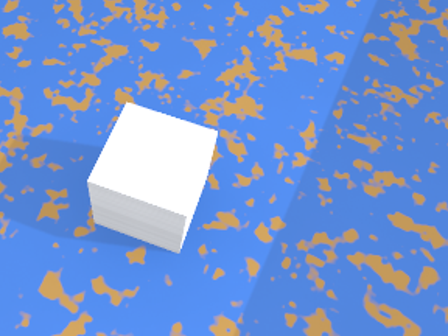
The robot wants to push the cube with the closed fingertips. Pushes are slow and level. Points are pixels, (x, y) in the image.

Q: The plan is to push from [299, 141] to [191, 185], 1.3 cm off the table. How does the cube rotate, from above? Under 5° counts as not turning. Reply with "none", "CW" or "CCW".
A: none
